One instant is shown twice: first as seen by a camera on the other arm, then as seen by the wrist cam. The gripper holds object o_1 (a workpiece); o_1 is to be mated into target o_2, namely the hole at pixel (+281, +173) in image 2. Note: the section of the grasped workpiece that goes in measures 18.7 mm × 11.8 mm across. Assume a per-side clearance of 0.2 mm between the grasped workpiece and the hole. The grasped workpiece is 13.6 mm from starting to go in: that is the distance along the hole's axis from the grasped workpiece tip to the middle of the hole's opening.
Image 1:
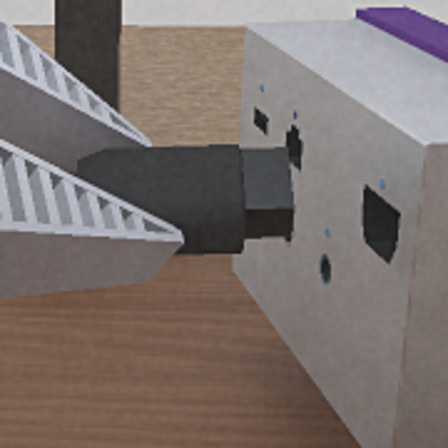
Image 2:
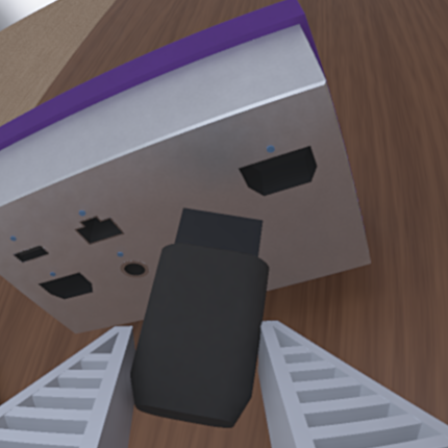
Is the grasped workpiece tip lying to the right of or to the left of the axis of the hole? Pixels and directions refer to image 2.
Left

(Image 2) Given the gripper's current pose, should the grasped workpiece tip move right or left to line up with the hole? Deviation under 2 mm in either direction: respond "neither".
Right

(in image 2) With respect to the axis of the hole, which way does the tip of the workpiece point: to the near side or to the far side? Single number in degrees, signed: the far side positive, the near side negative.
-6

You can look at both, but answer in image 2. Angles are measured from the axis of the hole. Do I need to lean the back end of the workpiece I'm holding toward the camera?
Yes.

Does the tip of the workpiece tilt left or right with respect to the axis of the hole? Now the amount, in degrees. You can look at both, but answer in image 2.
Right, 12°

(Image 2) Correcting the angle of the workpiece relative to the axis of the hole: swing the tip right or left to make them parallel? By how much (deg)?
Left, 12°

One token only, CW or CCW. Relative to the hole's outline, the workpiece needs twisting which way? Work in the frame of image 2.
CCW

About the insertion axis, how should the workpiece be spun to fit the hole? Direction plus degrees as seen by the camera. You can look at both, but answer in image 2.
CCW 25°

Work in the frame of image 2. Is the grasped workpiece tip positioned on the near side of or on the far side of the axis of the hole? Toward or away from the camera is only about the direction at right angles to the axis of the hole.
Far side

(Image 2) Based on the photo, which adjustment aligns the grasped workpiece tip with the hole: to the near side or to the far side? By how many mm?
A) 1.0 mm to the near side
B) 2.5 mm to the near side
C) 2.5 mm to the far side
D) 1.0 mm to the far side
B
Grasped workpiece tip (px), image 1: [290, 196]
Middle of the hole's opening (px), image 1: [379, 225]
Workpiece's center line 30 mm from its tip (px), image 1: [150, 200]
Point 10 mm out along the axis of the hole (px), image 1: [332, 228]
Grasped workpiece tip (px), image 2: [221, 226]
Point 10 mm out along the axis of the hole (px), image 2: [286, 201]
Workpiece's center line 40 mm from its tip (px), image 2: [190, 390]
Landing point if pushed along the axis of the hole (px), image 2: [219, 187]
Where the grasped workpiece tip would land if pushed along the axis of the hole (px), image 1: [351, 193]

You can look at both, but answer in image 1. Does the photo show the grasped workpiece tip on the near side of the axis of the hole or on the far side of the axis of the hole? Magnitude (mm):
Far side, 14.8 mm

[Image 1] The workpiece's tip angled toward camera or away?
toward

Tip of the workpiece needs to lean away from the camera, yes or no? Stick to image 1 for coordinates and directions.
Yes
